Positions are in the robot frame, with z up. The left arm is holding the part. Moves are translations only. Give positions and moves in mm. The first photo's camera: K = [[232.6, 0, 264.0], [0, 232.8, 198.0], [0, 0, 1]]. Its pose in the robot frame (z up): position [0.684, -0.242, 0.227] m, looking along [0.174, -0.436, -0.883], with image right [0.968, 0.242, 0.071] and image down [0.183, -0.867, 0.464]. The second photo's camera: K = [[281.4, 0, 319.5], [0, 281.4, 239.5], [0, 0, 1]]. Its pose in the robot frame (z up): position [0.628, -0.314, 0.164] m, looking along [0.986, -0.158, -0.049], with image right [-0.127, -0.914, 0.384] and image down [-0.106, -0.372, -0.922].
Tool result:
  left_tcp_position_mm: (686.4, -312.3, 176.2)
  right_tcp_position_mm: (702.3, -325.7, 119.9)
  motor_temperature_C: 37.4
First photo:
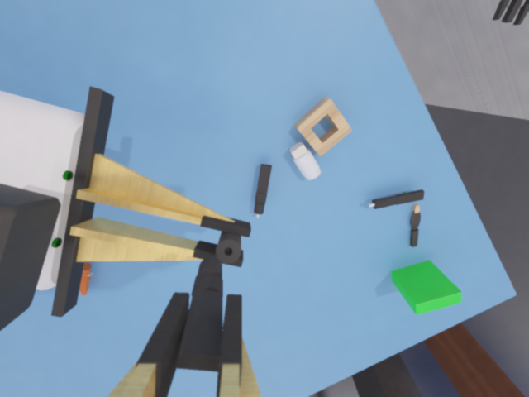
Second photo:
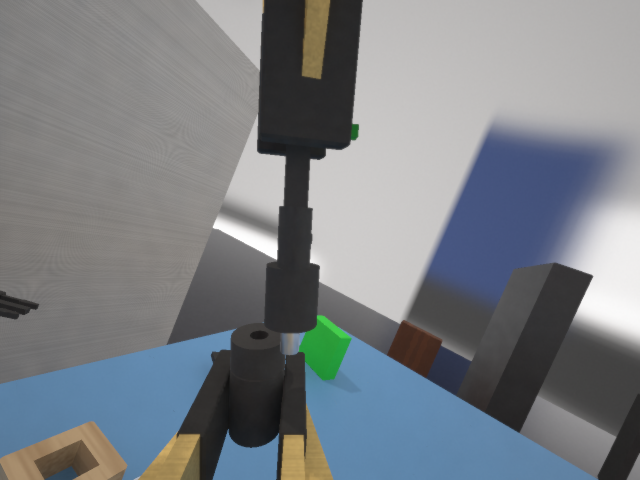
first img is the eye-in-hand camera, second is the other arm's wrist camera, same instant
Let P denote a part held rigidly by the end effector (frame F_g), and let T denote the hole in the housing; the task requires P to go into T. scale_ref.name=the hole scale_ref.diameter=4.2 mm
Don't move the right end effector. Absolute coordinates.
(702.3, -325.7, 119.9)
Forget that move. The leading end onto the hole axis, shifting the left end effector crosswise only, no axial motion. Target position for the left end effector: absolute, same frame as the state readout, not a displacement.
(693.6, -305.7, 174.4)
